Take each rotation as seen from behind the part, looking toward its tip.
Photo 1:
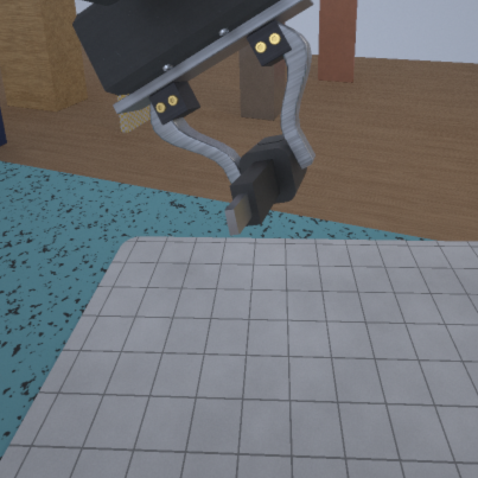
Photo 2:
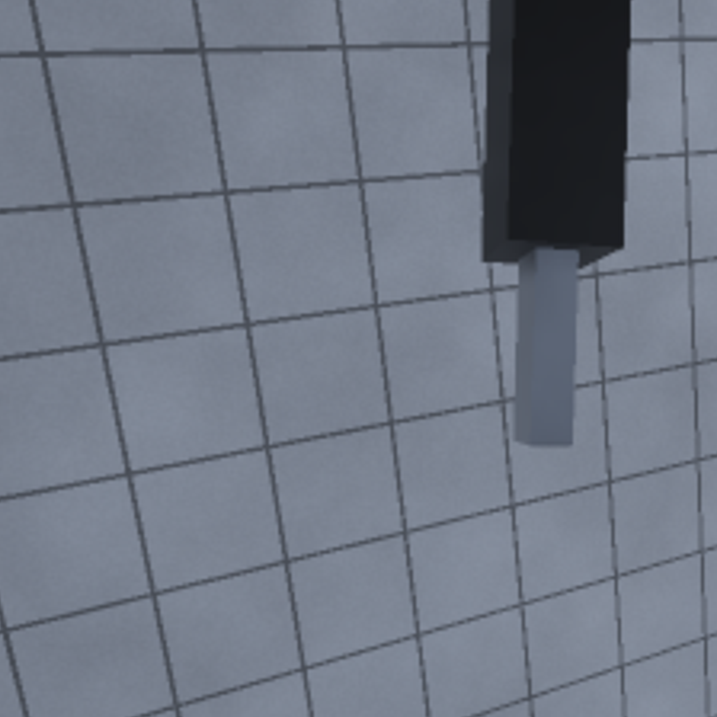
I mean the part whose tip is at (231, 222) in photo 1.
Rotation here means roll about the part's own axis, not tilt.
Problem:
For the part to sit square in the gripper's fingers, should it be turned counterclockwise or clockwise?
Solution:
clockwise
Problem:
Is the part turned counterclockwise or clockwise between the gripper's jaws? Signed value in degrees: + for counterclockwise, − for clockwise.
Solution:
17
